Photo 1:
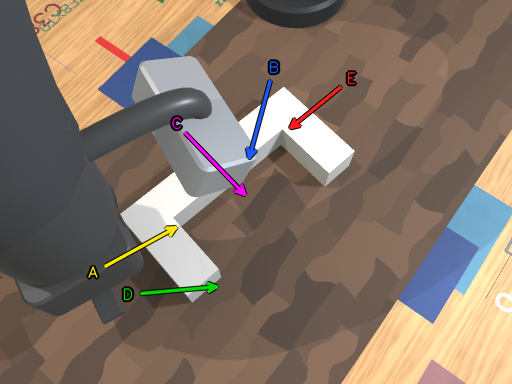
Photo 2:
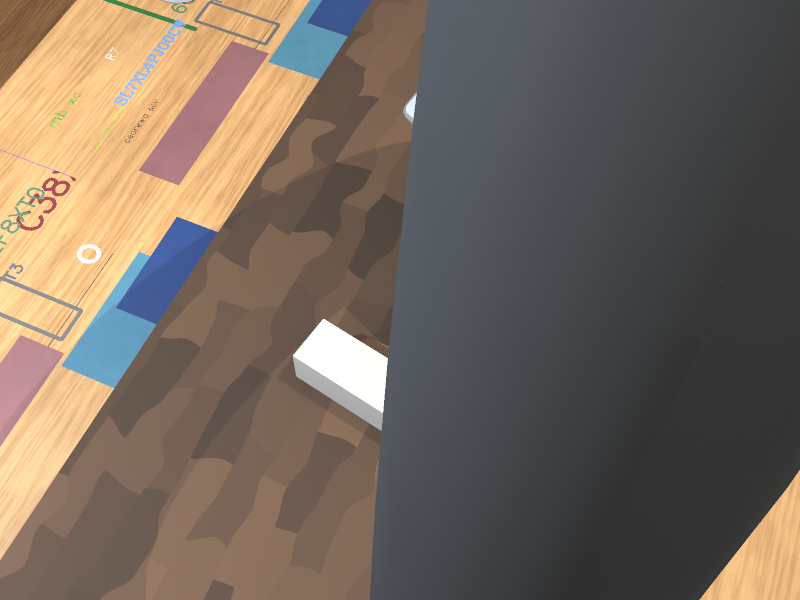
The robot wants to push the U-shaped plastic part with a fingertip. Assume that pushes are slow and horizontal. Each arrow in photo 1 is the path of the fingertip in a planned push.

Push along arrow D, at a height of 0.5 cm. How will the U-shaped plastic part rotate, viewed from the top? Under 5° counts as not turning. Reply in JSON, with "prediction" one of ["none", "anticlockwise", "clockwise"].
{"prediction": "anticlockwise"}
